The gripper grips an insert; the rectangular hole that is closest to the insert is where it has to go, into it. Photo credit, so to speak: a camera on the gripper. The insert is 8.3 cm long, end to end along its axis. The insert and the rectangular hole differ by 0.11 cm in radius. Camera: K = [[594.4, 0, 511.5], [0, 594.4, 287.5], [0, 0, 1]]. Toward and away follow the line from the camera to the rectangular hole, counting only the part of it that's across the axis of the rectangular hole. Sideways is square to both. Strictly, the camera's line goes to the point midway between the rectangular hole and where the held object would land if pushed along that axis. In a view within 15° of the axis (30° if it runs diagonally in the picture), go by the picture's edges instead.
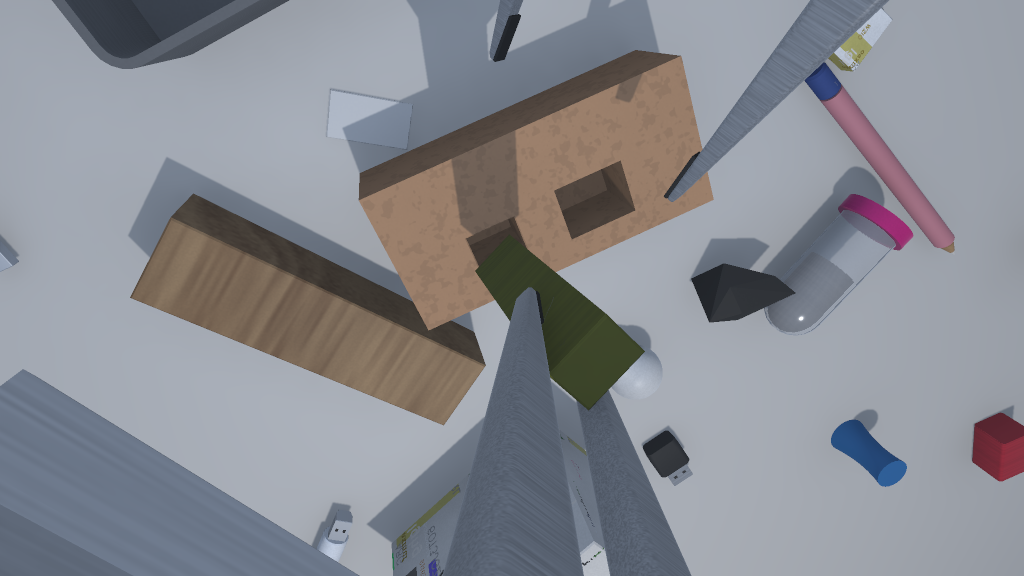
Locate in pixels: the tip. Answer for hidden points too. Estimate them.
[504, 264]
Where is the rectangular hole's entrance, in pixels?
[497, 245]
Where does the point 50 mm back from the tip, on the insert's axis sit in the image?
[549, 311]
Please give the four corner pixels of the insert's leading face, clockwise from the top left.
[508, 236], [532, 258], [500, 291], [476, 270]
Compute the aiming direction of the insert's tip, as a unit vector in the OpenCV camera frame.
[-0.22, -0.27, 0.94]
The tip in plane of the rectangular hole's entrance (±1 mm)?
No
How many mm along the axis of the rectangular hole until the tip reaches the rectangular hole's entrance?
18.9 mm
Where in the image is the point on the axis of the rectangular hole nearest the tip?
[509, 265]
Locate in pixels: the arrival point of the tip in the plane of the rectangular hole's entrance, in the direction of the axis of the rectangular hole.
[493, 244]
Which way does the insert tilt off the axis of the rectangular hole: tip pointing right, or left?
Left
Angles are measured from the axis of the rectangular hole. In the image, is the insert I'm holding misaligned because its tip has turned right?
No
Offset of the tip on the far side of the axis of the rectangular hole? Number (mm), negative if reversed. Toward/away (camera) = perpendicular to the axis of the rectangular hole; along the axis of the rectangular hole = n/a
-1.2
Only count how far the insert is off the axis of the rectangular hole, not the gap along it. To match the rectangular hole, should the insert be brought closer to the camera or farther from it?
Farther
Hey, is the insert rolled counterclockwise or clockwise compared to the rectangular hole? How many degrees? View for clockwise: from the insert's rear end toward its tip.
Counterclockwise, 22°
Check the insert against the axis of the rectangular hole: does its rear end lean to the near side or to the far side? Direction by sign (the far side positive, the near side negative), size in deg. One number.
-7
